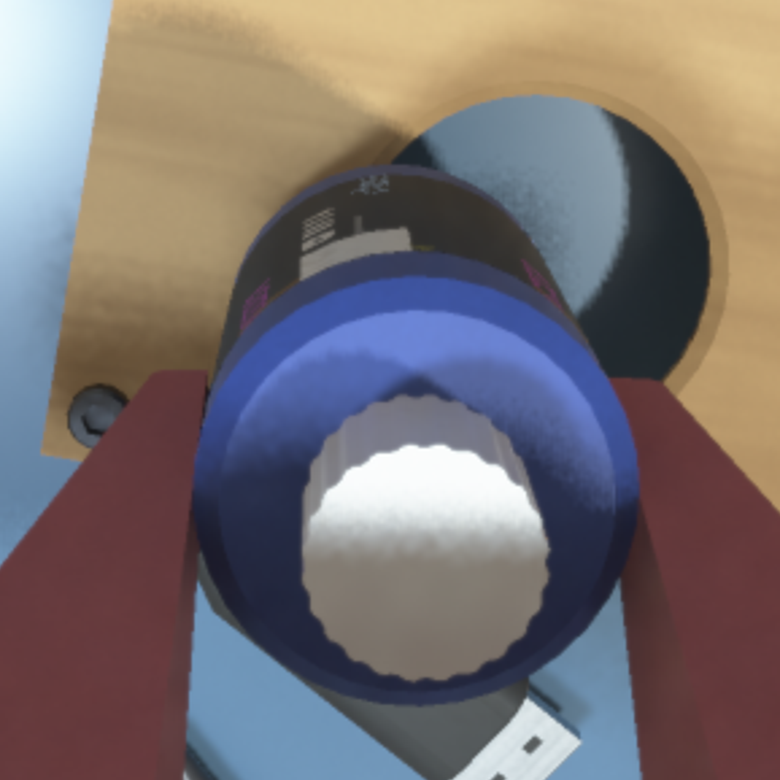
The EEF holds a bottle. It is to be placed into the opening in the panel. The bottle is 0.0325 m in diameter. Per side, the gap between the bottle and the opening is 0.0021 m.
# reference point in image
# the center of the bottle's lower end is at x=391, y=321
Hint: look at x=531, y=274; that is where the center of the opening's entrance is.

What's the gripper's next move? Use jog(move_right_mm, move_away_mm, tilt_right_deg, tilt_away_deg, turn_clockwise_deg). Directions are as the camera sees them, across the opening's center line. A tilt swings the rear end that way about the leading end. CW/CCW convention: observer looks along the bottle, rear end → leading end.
jog(14.7, -0.5, -1, 4, 0)
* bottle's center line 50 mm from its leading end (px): x=413, y=479
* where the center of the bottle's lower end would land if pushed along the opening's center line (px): x=390, y=311
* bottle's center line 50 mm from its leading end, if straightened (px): x=412, y=526
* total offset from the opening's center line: 0.015 m
